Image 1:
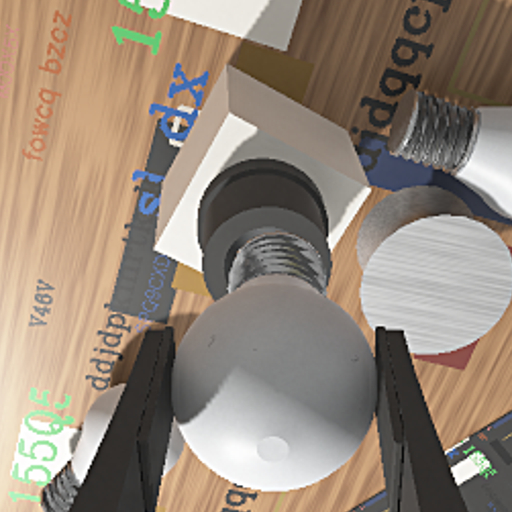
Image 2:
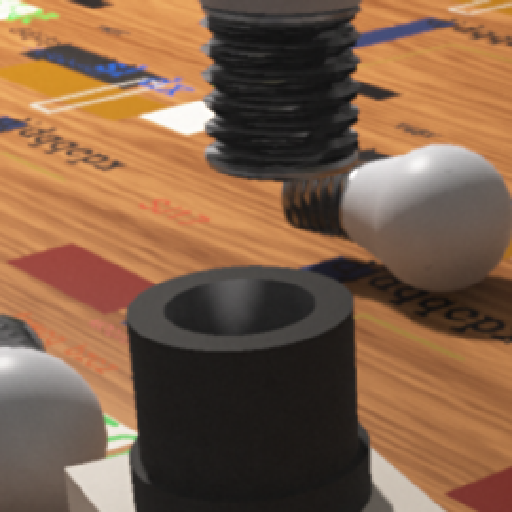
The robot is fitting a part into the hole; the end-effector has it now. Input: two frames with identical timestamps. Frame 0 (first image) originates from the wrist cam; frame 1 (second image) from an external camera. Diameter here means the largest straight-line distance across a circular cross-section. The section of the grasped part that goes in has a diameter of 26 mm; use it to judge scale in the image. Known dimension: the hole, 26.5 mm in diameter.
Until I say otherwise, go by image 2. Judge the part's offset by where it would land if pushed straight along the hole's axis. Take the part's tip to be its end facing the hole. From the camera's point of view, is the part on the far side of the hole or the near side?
The near side
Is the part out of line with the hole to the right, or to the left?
right
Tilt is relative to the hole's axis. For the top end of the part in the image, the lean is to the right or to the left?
right
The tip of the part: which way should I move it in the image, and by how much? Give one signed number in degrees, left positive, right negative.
-3°
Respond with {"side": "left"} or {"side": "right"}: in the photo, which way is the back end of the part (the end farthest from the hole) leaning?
{"side": "right"}
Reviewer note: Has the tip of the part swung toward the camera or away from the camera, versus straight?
The tip has swung 4° toward the camera.
